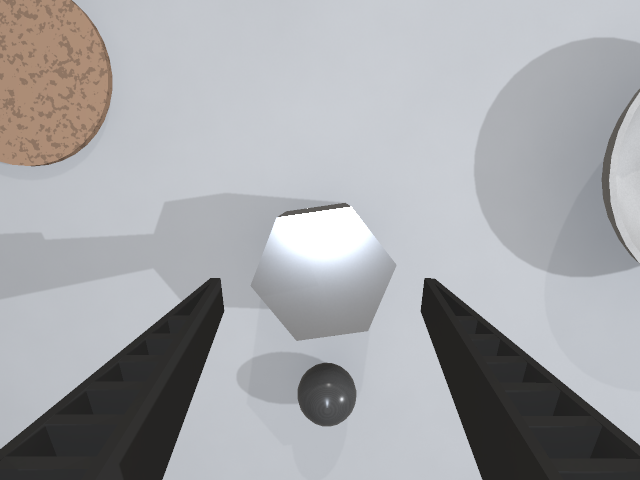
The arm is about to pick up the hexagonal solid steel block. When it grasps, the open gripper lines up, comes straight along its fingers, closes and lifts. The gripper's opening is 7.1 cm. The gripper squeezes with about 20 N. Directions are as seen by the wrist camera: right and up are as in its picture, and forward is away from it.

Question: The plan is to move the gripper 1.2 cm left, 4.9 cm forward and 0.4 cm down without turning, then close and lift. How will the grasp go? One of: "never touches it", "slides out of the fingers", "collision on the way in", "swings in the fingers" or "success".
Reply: collision on the way in

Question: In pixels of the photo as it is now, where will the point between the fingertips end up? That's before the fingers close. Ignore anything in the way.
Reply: (297, 289)

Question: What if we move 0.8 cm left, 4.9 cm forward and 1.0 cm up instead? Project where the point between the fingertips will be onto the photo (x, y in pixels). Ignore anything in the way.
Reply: (306, 259)

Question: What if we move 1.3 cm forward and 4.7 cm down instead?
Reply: (322, 411)

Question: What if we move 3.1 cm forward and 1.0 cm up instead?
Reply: (321, 261)
